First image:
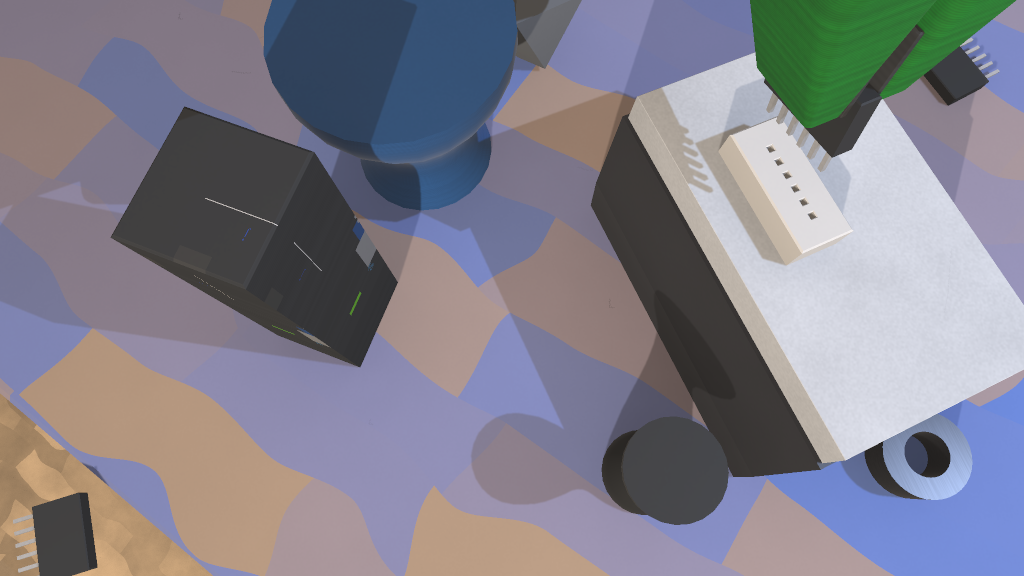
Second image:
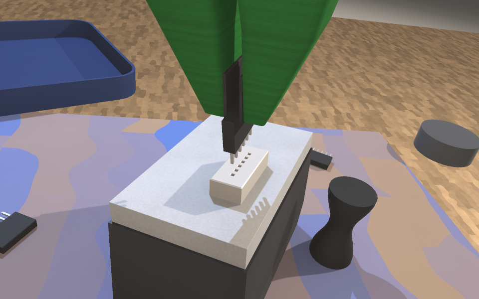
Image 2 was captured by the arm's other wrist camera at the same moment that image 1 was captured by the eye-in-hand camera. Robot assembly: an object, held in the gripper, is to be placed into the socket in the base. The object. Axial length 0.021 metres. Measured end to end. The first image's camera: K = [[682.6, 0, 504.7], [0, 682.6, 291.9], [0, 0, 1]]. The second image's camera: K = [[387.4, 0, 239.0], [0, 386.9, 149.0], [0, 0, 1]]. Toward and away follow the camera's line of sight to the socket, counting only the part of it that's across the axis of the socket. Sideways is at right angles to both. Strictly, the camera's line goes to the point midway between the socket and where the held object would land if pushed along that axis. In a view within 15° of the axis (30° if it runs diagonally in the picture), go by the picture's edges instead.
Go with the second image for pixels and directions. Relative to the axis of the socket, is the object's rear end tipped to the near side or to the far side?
near side

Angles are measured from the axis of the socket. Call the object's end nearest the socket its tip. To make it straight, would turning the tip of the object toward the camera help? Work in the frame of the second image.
Yes

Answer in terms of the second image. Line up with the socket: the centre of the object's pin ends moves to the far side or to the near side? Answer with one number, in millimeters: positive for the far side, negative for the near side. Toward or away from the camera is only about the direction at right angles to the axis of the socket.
5.5

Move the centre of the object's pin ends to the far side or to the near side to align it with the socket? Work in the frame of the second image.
far side

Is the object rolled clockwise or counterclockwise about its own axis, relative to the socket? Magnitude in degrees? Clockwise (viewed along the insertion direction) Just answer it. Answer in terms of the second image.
0°

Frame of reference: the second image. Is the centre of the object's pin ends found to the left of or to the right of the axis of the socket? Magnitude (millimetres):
left, 0.2 mm

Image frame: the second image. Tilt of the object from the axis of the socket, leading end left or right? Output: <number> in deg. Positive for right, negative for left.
4

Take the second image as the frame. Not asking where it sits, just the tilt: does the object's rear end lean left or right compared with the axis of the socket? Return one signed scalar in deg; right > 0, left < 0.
-4
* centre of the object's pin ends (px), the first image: (794, 139)
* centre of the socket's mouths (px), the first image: (791, 181)
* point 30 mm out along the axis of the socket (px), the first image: (868, 104)
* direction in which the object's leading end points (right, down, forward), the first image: [0.05, 0.48, 0.88]
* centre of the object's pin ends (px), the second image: (241, 148)
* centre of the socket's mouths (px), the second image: (241, 163)
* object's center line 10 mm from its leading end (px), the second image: (241, 127)
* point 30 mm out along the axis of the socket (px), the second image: (245, 95)
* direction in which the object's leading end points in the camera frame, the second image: [0.02, 0.73, 0.68]
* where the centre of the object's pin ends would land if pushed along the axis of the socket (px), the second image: (240, 171)
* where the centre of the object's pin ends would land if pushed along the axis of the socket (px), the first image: (772, 164)
